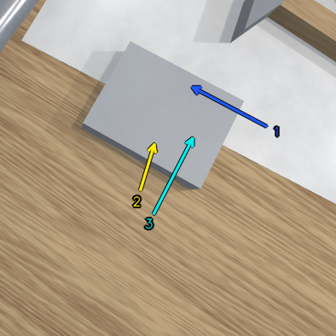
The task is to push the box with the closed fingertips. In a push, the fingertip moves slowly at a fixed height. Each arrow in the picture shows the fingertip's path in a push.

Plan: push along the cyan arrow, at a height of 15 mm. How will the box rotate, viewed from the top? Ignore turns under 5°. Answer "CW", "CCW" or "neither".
CCW
